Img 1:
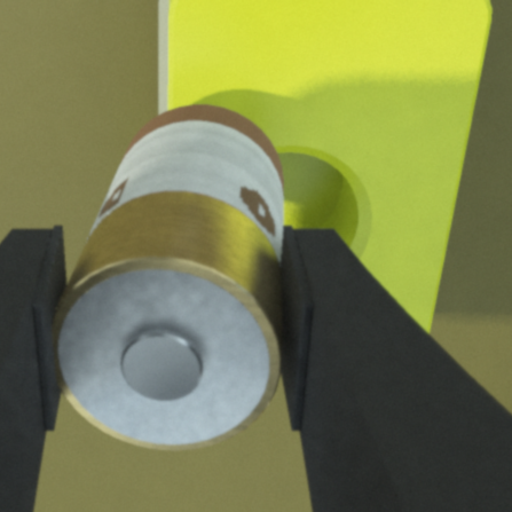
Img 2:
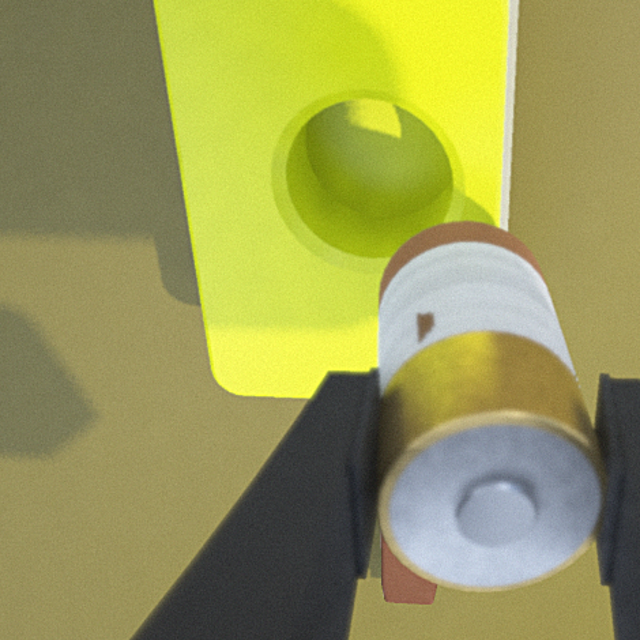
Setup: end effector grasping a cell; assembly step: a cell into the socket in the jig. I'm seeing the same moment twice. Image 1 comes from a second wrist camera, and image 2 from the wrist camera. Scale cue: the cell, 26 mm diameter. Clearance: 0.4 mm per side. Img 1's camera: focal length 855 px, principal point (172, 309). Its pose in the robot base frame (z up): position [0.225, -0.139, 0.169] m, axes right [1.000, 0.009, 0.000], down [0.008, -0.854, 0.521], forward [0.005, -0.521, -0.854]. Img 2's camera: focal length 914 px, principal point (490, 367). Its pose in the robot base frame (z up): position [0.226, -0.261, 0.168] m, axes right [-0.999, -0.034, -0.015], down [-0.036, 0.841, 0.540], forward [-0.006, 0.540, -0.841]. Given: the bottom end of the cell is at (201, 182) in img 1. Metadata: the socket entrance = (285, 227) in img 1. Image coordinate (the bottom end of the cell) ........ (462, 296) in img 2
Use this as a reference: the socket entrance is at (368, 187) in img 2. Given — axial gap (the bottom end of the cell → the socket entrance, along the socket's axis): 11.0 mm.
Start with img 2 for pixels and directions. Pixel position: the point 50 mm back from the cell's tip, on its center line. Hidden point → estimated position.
(495, 510)
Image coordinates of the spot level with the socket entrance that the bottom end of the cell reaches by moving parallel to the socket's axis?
(464, 265)
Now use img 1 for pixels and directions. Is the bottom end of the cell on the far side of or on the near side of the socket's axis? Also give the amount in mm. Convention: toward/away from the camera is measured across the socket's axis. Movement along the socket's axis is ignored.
near side, 16 mm
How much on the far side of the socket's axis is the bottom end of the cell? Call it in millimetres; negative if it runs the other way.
-16
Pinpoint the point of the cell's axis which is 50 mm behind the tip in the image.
(162, 362)
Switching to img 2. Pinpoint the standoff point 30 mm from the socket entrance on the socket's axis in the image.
(339, 273)
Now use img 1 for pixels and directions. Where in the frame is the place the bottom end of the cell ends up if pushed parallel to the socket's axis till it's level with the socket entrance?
(199, 157)
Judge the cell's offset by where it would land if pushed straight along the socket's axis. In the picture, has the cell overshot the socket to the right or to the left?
It has overshot to the left.
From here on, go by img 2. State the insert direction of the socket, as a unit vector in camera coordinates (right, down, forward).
[0.01, -0.54, 0.84]
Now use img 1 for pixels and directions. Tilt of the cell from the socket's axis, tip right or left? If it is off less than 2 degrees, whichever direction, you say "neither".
right
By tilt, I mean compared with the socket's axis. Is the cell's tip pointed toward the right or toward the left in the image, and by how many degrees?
Toward the right, 6.5°
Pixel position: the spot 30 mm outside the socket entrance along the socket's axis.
(307, 316)
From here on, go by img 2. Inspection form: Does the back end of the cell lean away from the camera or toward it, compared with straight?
The back end leans 1.6° toward the camera.
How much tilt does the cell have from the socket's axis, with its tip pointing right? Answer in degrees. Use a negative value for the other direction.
-6.4
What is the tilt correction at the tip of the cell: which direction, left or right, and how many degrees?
Right, 6.4°
